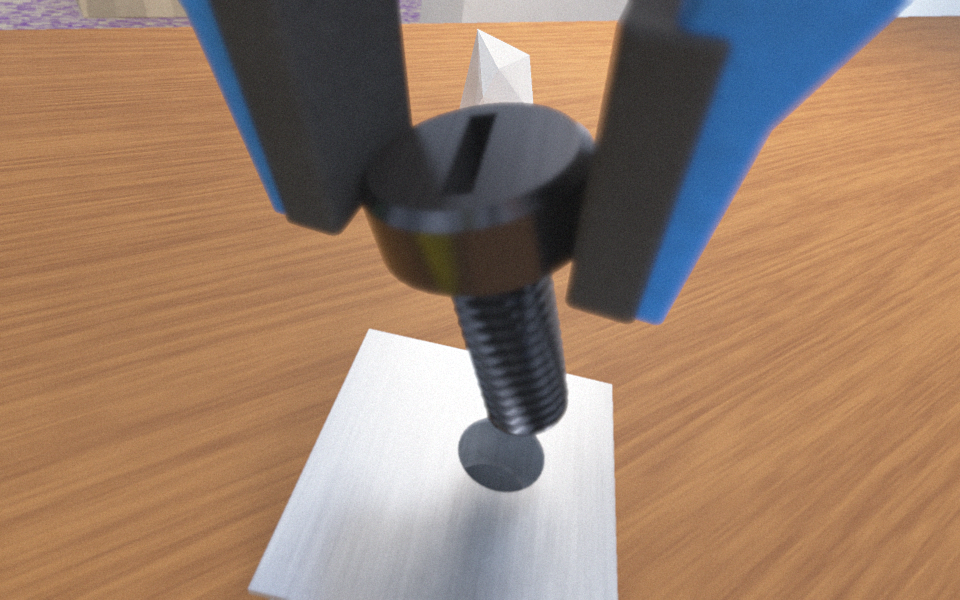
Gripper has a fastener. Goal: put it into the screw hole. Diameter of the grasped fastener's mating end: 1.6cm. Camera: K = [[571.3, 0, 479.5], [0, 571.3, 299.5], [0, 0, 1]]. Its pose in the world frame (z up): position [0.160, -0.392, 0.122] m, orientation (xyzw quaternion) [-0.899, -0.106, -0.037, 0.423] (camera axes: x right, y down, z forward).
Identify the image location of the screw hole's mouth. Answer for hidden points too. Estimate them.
(501, 452)
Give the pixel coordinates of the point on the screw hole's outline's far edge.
(512, 419)
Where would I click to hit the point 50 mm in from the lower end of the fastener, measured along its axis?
(473, 160)
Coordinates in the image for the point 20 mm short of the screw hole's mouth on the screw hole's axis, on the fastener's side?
(522, 383)
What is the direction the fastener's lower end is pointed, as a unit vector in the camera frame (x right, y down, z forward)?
[0.19, 0.73, 0.65]
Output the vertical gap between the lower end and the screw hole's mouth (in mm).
11.4 mm
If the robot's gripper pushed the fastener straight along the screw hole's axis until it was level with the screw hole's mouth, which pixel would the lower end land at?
(515, 439)
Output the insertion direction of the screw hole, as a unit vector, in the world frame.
[0.00, 0.00, -1.00]
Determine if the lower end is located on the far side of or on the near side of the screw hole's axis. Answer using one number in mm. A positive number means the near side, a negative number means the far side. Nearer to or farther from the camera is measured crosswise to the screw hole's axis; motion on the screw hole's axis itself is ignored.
-3.9
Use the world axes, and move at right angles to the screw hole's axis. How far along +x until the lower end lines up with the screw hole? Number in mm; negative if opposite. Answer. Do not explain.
-2.3
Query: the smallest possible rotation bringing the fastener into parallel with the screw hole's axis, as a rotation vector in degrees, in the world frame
[-4, 19, 0]
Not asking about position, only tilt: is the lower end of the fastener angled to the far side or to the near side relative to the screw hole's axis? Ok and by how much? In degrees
Far side, 7 degrees
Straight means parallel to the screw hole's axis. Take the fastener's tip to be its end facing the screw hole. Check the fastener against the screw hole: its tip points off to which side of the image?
Right
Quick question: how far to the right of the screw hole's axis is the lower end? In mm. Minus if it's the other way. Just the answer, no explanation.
1.8
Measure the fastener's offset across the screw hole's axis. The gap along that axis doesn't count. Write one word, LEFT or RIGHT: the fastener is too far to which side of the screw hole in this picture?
RIGHT
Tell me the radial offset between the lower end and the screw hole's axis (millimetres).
4.3 mm
